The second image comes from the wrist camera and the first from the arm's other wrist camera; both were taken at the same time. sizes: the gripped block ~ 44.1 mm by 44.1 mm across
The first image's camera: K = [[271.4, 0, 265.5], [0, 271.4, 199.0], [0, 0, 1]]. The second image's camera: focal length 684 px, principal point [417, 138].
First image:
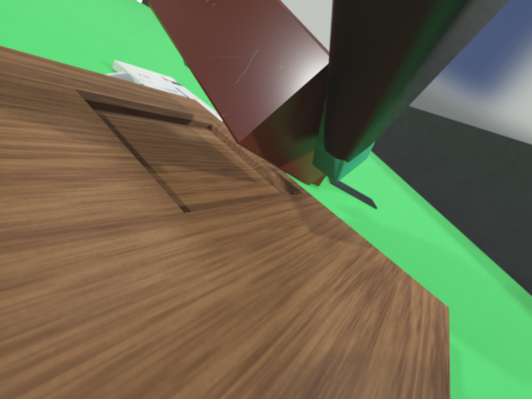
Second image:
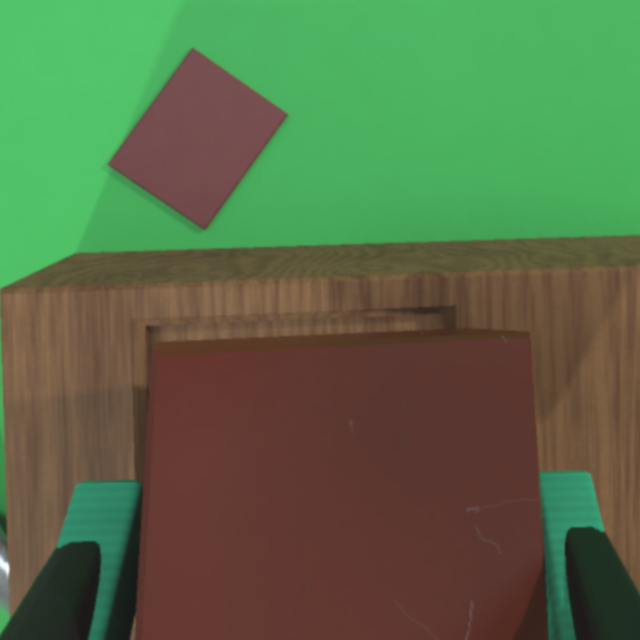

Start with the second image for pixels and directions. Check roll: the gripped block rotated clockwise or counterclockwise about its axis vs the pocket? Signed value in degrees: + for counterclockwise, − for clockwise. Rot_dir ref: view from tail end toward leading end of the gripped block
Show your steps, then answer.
Across its leading end, its midline runs from [148, 528] to [468, 486]
Matched to the pocket, that would run from [147, 537] to [468, 479]
So it's rolled about 3° clockwise
=> -3

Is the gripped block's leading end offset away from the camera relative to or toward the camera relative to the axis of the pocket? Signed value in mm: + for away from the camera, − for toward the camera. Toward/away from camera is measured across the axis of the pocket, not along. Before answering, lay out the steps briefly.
The second image: leading end at [321, 506], pocket at [299, 470]
The first image: leading end at [240, 110], pocket at [204, 148]
Let g be the gap along the axis, d the offset away from the second image's camera, and s the offset to the right in the second image
s ≈ 3.6 mm
In the second image it looks 4.0 mm out along the axis: 0.46 g + 0.89 d - 0.03 s = 4.0
In the first image it looks 13.5 mm out along the axis: 0.94 g - 0.23 d - 0.27 s = 13.5
Solving: g = 14.7 mm, d = -3.0 mm
=> -3.0

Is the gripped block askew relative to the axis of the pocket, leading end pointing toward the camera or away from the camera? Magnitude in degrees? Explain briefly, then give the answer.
Leading end at [321, 506]
20 mm back along its center line: [360, 555]
If it were straight, that would be at [312, 614]
The difference has a component of 52.7 px toward the camera
At about 9.4 px/mm, that's 52.7 / 9.4 = 5.6 mm
Its tail end leans asin(5.6 / 20) = 16° that way, so its leading end points away from the camera
=> away, 16°
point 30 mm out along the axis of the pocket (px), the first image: [251, 44]
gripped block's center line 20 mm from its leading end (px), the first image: [298, 56]
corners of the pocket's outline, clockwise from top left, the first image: [84, 93], [212, 120], [297, 190], [186, 206]
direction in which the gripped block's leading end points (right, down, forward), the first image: [-0.76, 0.59, 0.27]
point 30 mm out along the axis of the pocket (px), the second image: [279, 608]
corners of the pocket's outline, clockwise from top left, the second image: [142, 329], [445, 316], [449, 604], [149, 628]
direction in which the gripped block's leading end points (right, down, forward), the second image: [-0.34, 0.23, 0.91]
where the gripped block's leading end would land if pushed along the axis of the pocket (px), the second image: [325, 452]
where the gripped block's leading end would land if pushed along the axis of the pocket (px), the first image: [218, 156]
